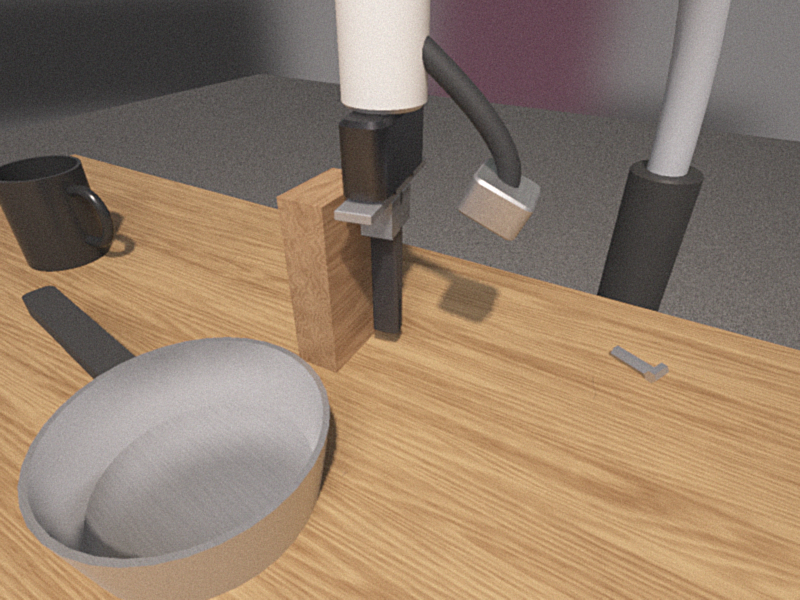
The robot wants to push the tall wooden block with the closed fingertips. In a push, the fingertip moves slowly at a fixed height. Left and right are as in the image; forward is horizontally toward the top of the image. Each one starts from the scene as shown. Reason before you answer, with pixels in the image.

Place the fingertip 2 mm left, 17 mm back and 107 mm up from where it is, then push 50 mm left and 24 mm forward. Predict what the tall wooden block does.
Center of mass: (334, 272)
Path: (382, 204) to (306, 190)
The push is 123 mm up, and the edge of the base is 17 mm past the center of mass.
Tipping takes table friction over about 0.1, and most tables have more.
Answer: It starts to tip over.

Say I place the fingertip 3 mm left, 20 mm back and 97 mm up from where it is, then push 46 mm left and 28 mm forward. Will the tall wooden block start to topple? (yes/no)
Center of mass: (334, 272)
Path: (381, 222) to (312, 204)
The push is 112 mm up, and the edge of the base is 17 mm past the center of mass.
Tipping takes table friction over about 0.2, and most tables have more.
Answer: yes
